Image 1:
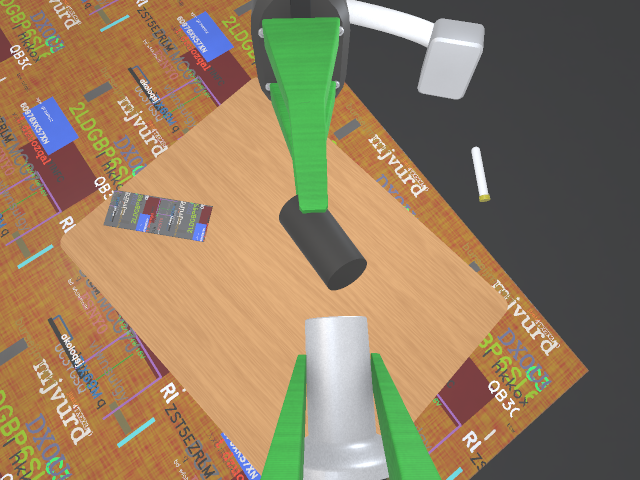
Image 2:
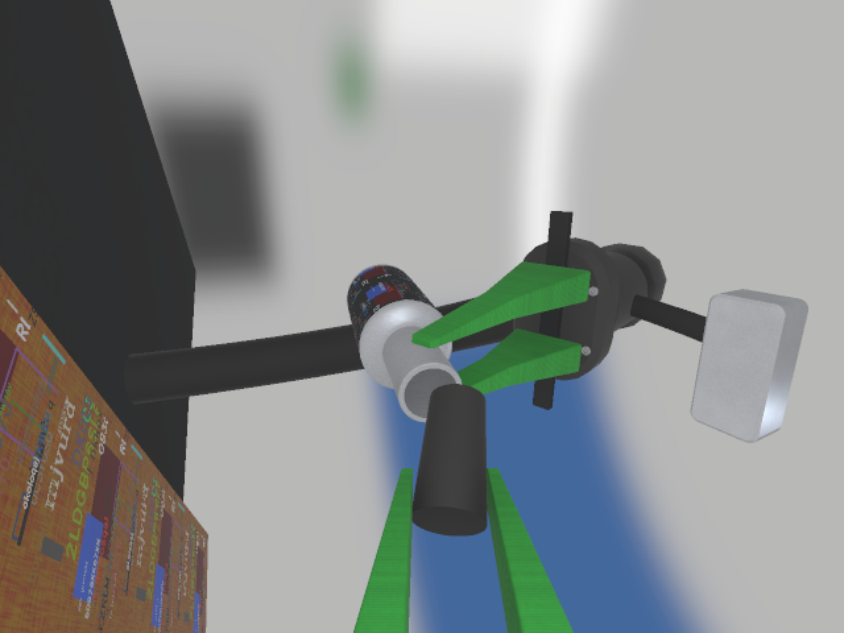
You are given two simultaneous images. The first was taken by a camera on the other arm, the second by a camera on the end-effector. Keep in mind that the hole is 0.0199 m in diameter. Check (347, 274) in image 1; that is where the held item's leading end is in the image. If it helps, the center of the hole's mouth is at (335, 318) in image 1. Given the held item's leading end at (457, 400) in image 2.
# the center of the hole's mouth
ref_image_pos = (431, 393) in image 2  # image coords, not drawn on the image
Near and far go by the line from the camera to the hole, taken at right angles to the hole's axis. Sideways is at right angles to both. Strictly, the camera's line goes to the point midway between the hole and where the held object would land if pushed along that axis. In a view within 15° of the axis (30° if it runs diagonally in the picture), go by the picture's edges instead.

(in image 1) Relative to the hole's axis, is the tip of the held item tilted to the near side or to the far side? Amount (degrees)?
18° to the near side

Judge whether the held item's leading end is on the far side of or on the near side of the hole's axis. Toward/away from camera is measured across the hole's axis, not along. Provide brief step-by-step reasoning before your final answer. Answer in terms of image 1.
Image 1: tip at (347, 274), hole at (335, 318)
Image 2: tip at (457, 400), hole at (431, 393)
Let g be the gap along the axis, d the offset away from image 1's camera, and s the offset to the right in image 1
s ≈ 5.6 mm
In image 1 it looks 16.3 mm out along the axis: 1.0 g - 0.07 d = 16.3
In image 2 it looks 6.7 mm across the axis (right is positive): -0.87 d + 0.49 s = 6.7
Solving: g = 16.0 mm, d = -4.5 mm
Final answer: near side

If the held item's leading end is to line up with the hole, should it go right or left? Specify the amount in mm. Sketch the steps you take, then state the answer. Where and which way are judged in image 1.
Tip at (347, 274), hole at (335, 318)
Gap along the axis ≈ 16.0 mm
Pushed straight in, it lands at (350, 317)
Its miss has a component of 14.9 px right
Scale that way ≈ 2.63 px/mm
Offset = 14.9 / 2.63 = 5.7 mm
Final answer: 5.7 mm left
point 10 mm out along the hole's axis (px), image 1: (334, 292)
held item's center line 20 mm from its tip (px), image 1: (321, 239)
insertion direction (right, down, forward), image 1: [0.04, 0.96, -0.29]
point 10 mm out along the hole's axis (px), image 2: (438, 407)
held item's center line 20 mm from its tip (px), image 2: (453, 457)
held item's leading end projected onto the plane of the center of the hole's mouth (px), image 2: (444, 379)
